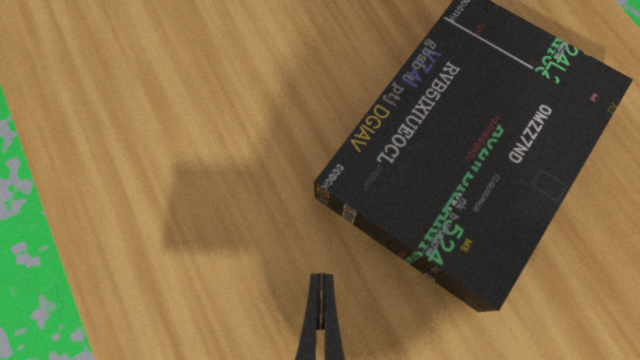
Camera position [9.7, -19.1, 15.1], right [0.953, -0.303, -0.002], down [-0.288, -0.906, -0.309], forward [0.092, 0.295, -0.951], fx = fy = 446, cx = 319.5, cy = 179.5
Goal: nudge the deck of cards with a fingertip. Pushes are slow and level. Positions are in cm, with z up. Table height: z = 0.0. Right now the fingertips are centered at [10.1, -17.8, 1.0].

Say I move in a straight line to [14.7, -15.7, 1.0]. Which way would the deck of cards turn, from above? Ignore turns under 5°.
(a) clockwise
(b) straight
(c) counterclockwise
b
